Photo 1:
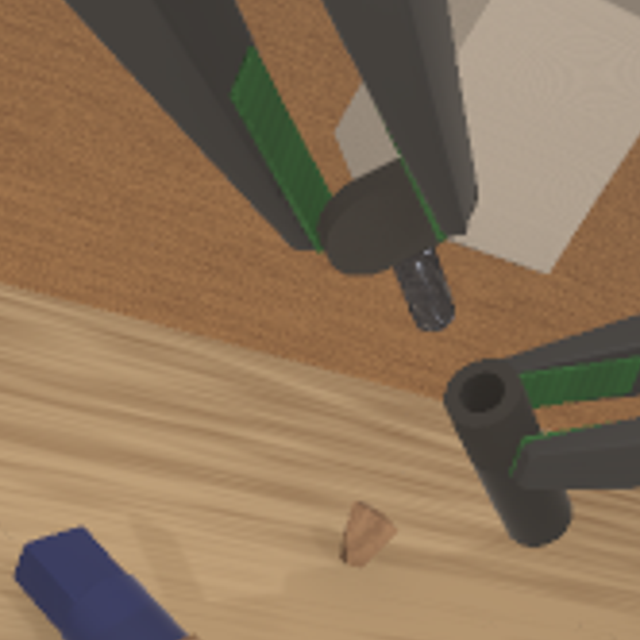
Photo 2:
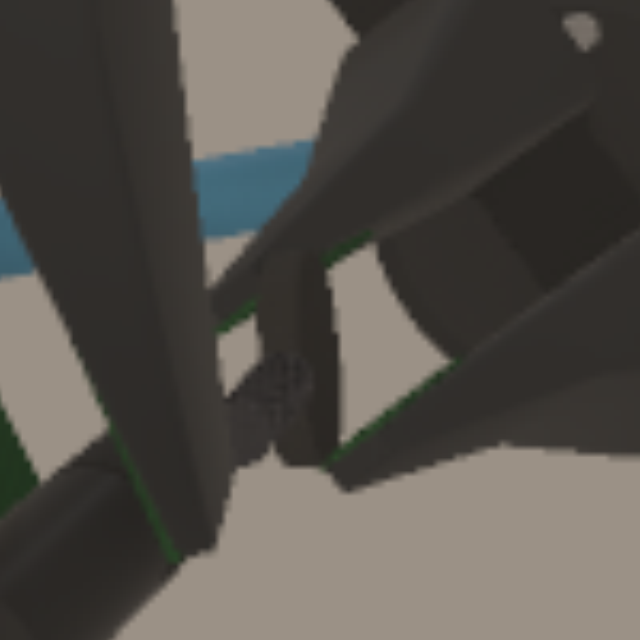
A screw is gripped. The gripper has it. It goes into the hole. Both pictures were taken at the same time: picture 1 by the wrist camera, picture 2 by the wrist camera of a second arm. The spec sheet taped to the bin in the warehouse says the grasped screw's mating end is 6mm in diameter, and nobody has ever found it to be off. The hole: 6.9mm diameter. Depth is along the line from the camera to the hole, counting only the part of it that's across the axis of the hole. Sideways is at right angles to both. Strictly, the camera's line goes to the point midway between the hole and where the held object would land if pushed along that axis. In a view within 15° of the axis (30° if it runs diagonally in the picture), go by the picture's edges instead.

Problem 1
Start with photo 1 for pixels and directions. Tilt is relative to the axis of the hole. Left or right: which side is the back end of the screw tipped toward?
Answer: Right
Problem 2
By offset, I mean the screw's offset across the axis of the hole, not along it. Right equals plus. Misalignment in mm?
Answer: -1.7 mm
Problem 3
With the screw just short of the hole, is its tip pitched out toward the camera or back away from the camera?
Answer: Back away from the camera
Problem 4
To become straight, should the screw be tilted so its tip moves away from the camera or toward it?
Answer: It should be tilted so its tip moves toward the camera.
